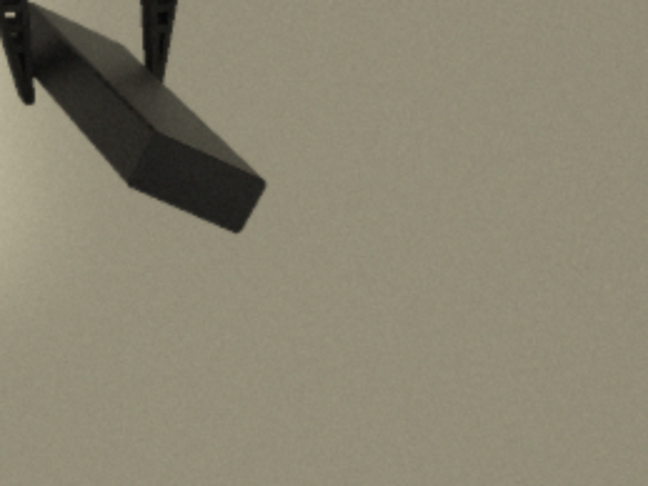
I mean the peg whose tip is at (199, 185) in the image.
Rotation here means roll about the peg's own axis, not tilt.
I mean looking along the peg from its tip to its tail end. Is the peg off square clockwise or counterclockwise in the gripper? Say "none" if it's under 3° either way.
Clockwise
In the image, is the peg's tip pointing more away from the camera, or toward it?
Toward
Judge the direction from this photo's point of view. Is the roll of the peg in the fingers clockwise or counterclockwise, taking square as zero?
Clockwise
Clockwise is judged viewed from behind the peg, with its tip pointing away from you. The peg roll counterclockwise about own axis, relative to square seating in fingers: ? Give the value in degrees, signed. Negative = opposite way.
32.0
